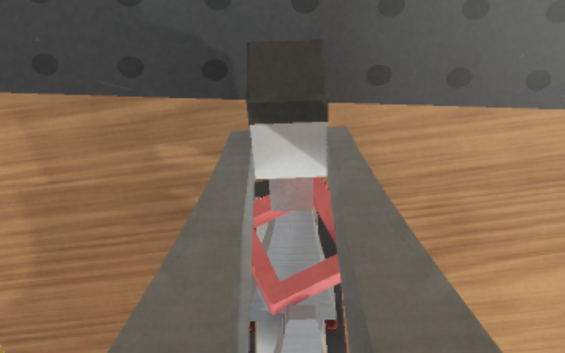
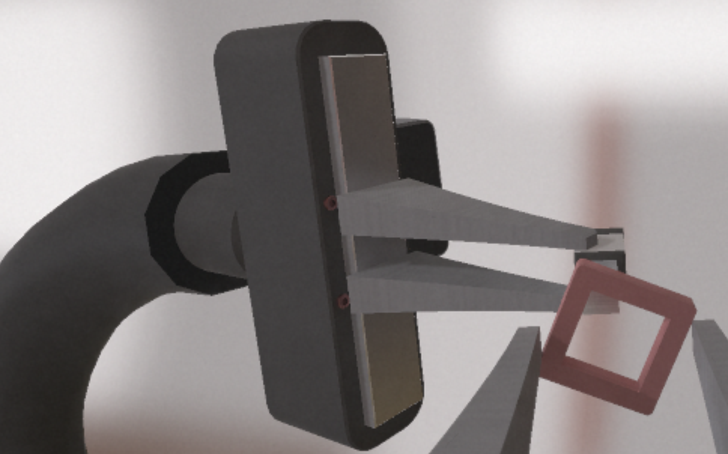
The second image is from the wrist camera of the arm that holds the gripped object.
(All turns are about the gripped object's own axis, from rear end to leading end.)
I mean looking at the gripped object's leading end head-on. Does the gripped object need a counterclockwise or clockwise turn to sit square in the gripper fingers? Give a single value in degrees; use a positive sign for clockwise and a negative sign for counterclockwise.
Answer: 24.0
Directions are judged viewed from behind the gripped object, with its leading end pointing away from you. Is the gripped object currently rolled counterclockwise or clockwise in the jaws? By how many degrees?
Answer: clockwise, 24.0°
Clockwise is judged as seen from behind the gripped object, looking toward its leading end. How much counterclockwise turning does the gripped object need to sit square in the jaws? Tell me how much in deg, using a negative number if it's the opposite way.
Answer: 24.0
